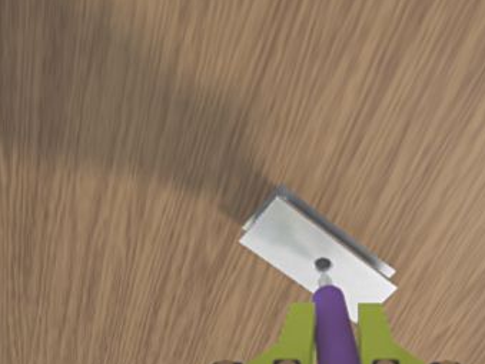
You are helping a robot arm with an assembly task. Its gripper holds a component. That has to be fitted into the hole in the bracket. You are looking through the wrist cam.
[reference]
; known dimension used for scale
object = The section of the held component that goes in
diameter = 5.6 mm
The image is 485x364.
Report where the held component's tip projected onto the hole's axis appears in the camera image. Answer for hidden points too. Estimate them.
(322, 272)
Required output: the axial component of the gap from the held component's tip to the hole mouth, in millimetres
4 mm
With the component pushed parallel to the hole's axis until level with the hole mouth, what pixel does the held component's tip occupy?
(323, 265)
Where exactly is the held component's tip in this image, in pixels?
(323, 271)
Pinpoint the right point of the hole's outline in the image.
(331, 266)
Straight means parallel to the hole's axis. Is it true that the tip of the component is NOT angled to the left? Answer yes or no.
no
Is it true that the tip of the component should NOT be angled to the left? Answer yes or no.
yes
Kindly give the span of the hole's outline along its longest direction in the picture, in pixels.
17 px
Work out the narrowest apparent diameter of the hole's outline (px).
14 px
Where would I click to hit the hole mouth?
(322, 266)
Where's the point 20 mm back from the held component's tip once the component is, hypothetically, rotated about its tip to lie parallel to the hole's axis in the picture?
(322, 302)
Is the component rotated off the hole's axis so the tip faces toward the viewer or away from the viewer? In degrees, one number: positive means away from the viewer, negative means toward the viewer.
4
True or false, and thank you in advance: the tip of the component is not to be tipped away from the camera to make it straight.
True
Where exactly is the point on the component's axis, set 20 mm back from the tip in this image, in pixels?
(328, 298)
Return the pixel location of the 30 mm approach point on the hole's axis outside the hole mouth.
(321, 314)
